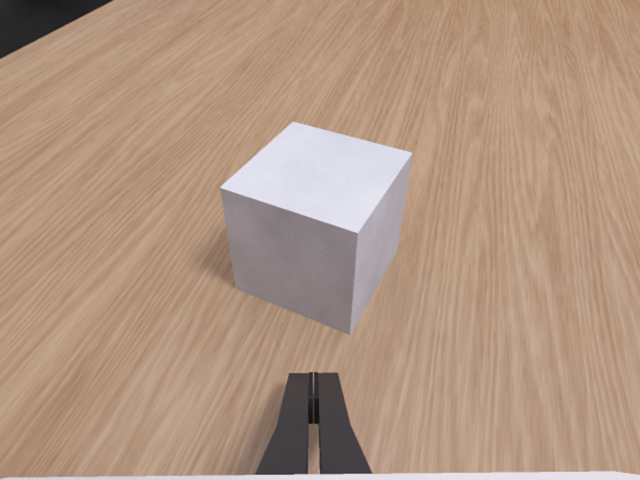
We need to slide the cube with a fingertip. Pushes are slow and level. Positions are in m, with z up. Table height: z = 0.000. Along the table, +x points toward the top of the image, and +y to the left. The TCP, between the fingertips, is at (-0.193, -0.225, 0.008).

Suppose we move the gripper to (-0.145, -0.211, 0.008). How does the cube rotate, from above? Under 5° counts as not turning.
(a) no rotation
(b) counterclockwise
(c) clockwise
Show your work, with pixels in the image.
The push goes from (313, 383) to (279, 278).
In the image, it goes mostly up.
The center of mass is at (320, 223). Projected to the push's height, it's at (319, 256).
The push's line passes left of the center of mass.
Pushing up, left of the center of mass, turns it clockwise.
Answer: c

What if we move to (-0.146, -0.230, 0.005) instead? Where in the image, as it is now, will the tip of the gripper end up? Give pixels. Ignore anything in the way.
(327, 283)
